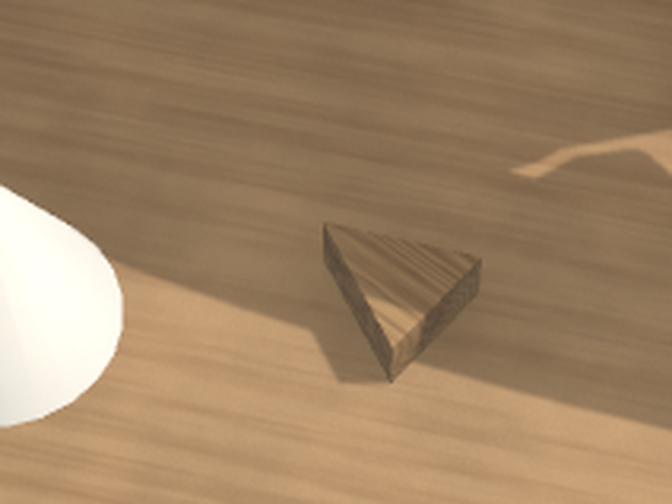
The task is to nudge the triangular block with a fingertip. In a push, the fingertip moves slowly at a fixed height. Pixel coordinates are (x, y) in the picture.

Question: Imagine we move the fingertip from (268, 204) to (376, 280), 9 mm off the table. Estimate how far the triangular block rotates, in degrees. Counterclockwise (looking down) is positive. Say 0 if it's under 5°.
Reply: 0
